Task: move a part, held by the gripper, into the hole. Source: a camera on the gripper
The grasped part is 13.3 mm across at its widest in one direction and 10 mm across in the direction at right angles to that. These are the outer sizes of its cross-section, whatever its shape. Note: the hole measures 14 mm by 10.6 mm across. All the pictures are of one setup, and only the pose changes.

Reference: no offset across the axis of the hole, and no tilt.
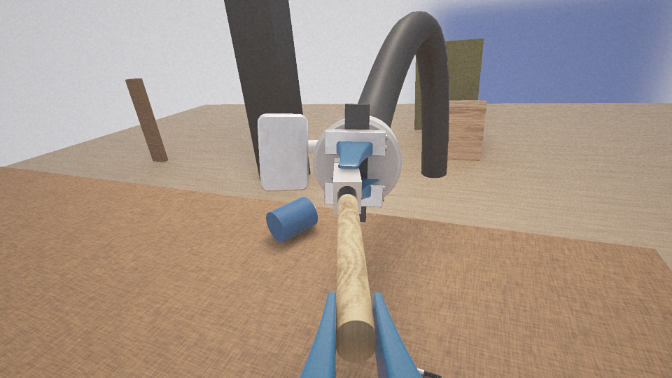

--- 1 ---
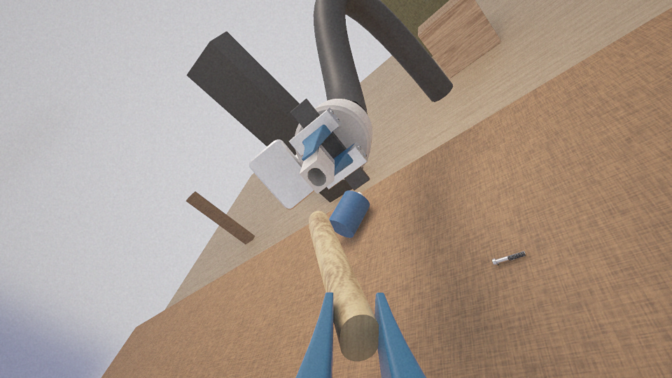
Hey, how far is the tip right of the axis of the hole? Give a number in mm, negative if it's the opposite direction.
+4.6
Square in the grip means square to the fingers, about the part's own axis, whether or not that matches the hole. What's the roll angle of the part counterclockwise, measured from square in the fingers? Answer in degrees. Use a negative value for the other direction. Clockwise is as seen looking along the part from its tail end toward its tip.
+1
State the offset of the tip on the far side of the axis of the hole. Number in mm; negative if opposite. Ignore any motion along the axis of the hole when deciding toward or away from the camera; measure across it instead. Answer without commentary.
+4.6
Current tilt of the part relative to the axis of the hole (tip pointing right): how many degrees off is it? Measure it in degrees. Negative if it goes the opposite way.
-8

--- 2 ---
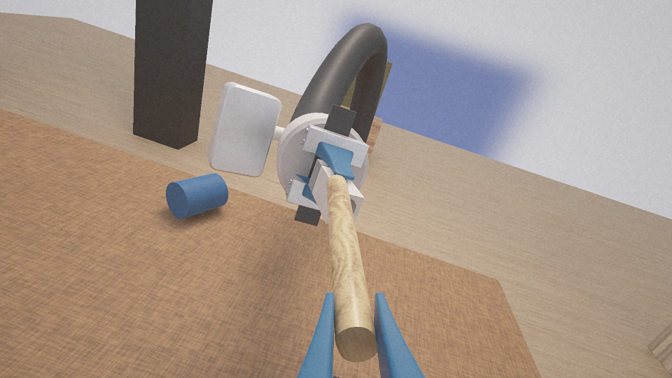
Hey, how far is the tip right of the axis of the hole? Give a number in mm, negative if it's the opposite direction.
-4.5
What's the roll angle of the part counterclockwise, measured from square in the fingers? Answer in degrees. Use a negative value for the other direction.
+17
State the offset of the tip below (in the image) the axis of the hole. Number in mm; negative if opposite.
-14.5
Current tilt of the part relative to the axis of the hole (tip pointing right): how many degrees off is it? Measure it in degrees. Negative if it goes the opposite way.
+11

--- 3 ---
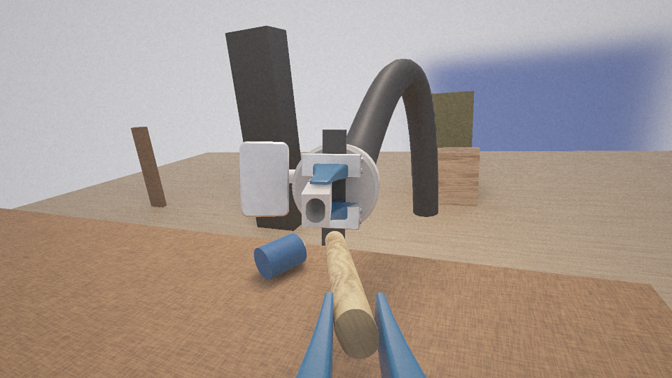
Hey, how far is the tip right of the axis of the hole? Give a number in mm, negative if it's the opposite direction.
+13.3
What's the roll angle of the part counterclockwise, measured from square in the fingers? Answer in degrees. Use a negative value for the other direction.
+26
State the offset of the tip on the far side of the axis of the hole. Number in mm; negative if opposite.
+12.7
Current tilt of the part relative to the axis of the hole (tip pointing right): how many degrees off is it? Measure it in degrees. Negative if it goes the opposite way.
-3

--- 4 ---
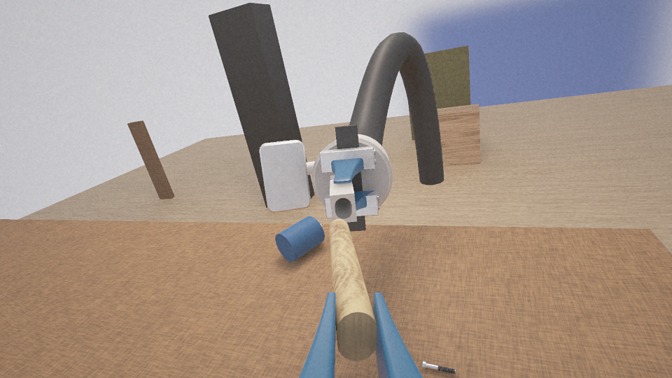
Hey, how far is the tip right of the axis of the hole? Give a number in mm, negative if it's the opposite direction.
-3.4
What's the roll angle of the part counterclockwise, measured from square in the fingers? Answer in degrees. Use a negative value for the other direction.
0
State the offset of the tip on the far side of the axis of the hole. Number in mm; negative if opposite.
-0.6
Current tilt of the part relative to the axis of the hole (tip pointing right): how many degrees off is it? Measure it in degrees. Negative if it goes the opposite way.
-2

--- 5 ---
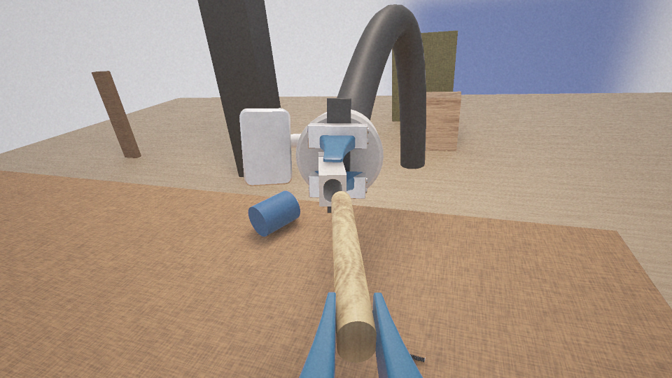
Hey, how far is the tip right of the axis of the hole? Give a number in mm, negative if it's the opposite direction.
+3.4
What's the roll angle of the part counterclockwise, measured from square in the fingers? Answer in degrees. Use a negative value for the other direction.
0
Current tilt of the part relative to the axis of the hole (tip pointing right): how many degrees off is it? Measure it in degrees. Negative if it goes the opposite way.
+2

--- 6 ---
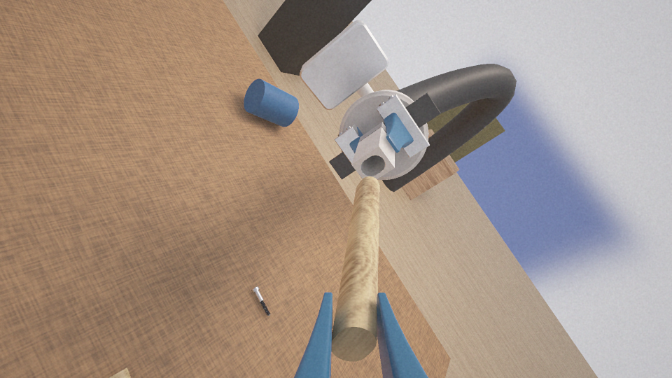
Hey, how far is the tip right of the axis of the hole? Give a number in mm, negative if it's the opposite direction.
-0.8
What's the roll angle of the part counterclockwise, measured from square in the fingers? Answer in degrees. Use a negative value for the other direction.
-30
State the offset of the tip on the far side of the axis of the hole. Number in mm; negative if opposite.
+2.6
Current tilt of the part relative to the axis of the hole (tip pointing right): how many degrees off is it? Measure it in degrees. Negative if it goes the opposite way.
-2
